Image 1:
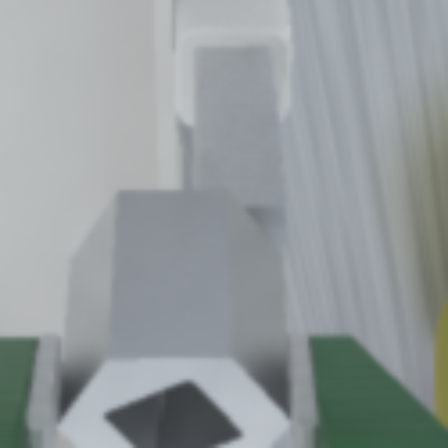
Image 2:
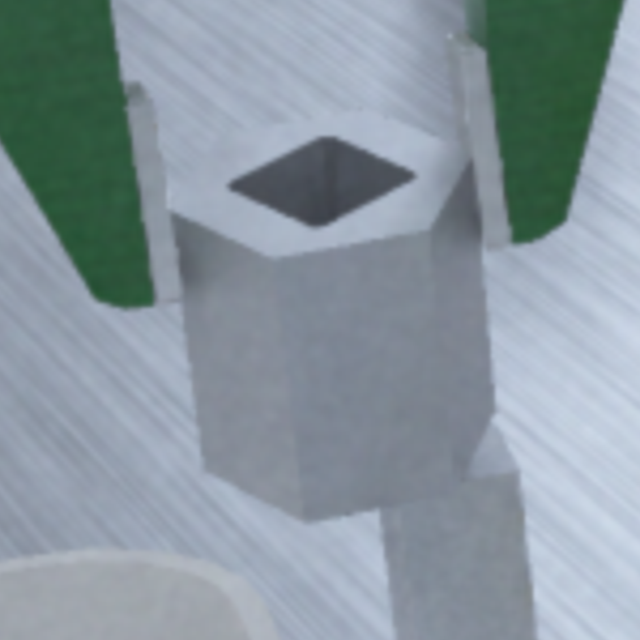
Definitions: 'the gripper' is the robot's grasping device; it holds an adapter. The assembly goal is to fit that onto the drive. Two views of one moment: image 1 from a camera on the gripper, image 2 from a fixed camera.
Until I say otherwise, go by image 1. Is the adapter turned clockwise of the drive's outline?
No.
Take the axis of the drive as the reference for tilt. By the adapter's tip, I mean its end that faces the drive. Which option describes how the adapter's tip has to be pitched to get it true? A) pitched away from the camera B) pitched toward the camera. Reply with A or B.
A
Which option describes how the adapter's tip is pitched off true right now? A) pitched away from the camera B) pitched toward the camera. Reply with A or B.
B
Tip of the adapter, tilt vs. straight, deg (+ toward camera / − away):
8°
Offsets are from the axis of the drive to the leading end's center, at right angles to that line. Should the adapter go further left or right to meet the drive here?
right
